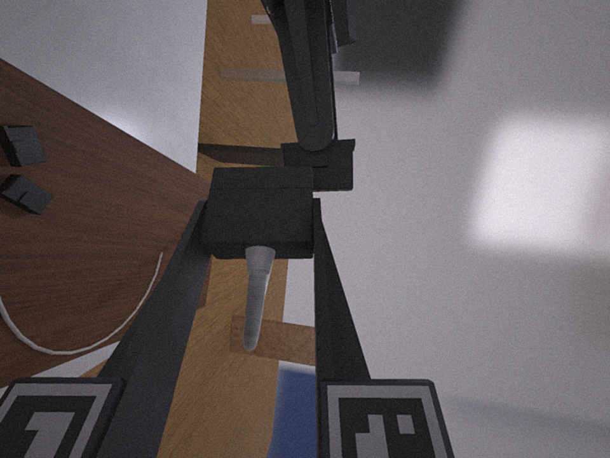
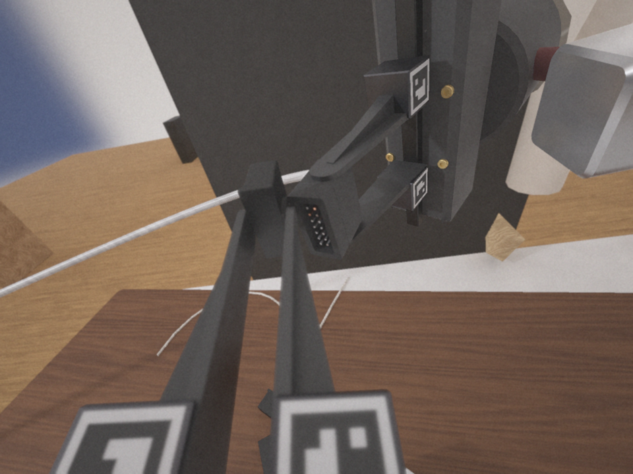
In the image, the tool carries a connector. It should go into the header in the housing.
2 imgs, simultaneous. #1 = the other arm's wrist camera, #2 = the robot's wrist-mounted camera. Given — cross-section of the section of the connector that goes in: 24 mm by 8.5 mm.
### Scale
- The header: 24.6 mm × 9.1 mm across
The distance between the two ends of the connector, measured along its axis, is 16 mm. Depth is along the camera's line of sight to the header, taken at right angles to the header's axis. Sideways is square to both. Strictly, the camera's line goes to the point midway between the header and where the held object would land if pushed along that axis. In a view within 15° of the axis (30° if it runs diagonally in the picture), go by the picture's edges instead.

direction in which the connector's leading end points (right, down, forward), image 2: [-0.03, -0.69, 0.73]
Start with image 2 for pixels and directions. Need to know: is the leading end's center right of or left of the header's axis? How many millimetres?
left, 19.1 mm
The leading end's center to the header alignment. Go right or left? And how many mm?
right, 19.1 mm
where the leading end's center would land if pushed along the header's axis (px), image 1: [319, 196]
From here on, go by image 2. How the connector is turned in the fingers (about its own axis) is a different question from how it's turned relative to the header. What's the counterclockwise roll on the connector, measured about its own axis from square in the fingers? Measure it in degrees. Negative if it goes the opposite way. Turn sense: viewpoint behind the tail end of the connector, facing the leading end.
6
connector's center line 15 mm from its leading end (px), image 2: [269, 223]
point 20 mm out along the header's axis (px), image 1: [270, 135]
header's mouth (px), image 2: [316, 230]
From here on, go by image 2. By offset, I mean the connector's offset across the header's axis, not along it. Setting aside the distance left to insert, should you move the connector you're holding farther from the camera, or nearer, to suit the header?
Farther
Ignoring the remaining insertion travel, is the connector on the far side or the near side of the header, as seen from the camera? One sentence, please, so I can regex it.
It is on the near side.
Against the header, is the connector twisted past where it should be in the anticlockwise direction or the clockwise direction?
clockwise
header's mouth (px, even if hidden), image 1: [266, 181]
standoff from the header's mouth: 2.5 mm
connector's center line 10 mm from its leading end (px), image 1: [318, 162]
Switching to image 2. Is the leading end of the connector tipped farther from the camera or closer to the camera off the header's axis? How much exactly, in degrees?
farther, 21°
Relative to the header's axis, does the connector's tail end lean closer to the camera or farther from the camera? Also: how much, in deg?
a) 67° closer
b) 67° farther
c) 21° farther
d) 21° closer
d
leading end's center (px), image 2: [273, 194]
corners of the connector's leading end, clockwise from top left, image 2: [249, 163], [277, 159], [294, 220], [271, 223]
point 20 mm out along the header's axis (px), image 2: [288, 273]
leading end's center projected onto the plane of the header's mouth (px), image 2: [277, 190]
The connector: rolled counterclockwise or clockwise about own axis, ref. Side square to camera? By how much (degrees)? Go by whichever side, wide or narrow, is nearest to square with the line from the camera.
counterclockwise, 23°
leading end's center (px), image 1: [319, 190]
